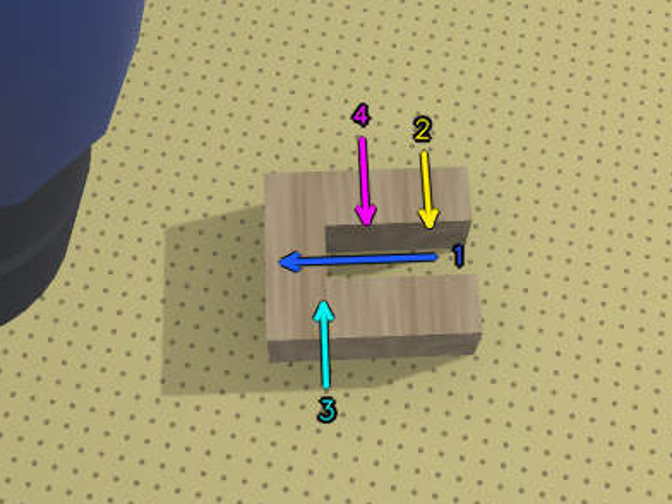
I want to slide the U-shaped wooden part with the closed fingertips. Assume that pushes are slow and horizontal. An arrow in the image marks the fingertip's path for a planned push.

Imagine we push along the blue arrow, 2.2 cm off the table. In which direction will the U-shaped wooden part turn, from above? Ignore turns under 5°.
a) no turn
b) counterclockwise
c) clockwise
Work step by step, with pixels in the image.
The push goes from (434, 257) to (283, 262).
In the image, it goes mostly left.
The center of mass is at (360, 264).
The push's line passes through the center of mass.
Pushing left, through the center of mass, slides it with almost no turn.
Answer: a
